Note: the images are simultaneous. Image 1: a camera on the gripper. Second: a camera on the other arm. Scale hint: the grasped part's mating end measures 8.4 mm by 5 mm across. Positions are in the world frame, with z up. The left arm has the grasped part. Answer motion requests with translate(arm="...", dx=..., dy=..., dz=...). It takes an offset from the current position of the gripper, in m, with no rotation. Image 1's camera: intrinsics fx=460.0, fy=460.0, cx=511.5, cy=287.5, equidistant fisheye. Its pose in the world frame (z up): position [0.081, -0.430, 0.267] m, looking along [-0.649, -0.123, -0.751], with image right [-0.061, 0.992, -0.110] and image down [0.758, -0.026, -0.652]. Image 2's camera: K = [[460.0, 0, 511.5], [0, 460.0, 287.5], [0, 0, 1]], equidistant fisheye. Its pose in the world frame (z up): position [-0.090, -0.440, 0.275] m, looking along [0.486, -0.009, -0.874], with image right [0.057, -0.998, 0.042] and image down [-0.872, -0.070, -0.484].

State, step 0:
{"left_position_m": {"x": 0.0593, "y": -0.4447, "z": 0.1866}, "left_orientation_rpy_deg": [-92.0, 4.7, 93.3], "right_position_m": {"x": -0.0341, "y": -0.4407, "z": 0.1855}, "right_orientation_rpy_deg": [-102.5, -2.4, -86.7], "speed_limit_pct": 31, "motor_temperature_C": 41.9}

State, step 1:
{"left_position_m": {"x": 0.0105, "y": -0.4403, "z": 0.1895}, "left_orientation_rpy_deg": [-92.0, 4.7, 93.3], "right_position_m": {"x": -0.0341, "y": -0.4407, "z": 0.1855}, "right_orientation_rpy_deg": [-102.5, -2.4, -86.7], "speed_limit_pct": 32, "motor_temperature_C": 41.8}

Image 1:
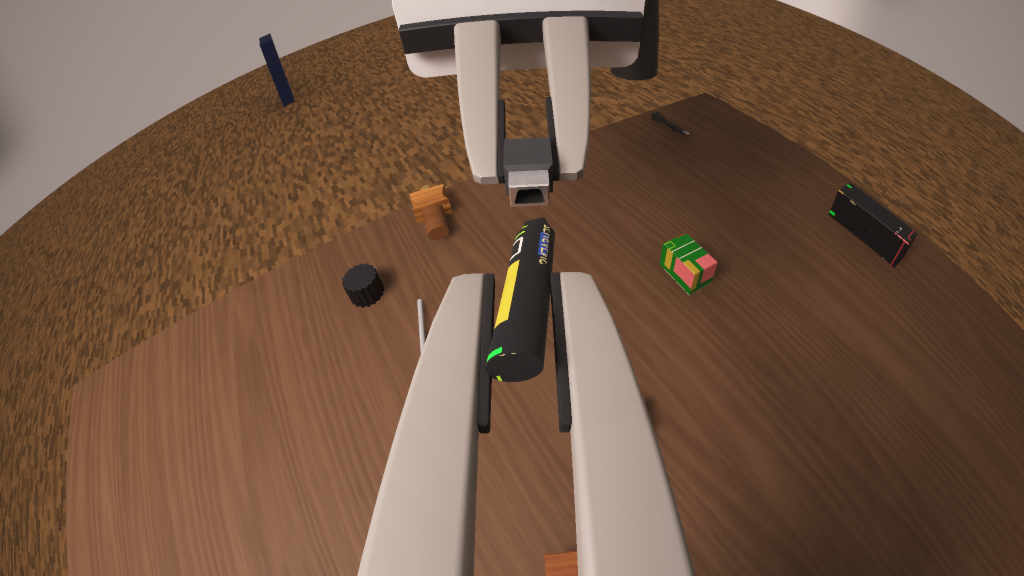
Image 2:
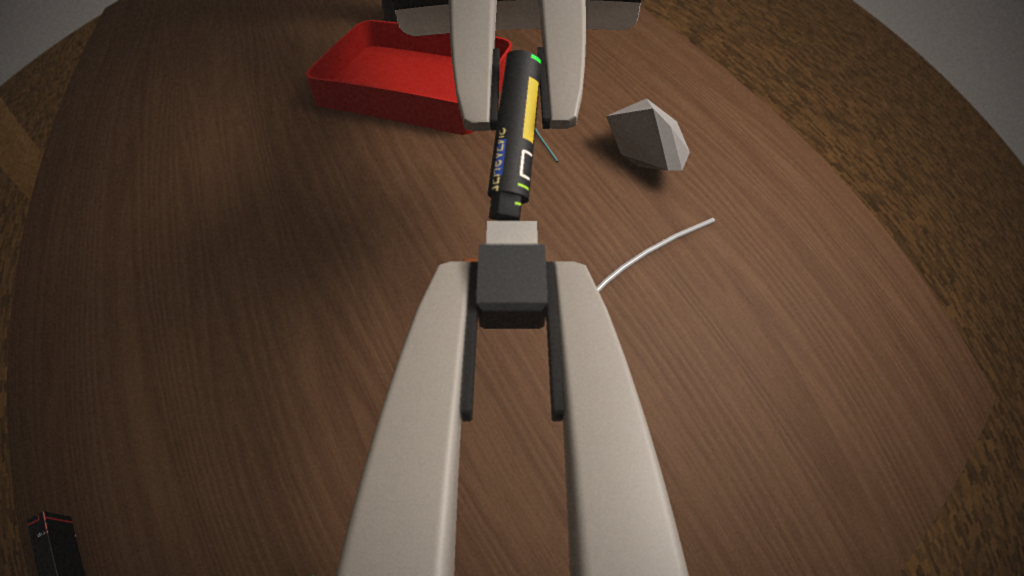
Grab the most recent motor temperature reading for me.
41.8 C

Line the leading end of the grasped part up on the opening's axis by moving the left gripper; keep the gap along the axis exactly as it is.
translate(arm="left", dx=0.0002, dy=-0.0014, dz=0.0048)
